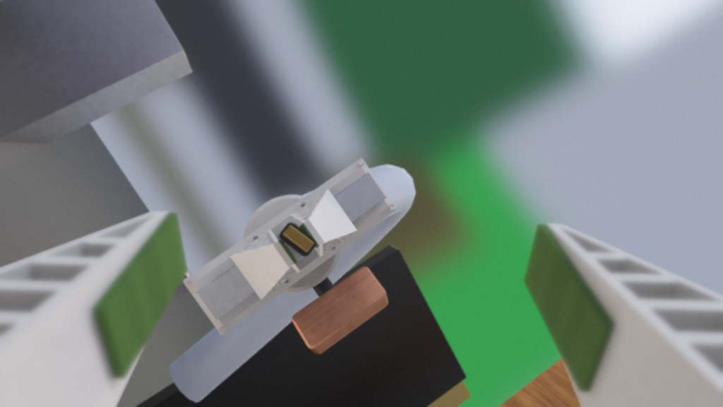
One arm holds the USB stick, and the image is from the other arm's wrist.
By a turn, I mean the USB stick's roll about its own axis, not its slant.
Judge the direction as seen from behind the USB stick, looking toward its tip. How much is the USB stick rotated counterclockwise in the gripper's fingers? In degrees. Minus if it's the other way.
-17

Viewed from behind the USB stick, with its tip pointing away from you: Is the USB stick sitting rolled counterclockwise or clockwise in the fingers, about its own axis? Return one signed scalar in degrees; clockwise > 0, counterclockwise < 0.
17

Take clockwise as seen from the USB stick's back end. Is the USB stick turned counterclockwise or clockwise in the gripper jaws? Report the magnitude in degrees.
17° clockwise

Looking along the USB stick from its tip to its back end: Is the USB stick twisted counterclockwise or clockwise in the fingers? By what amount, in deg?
17° counterclockwise
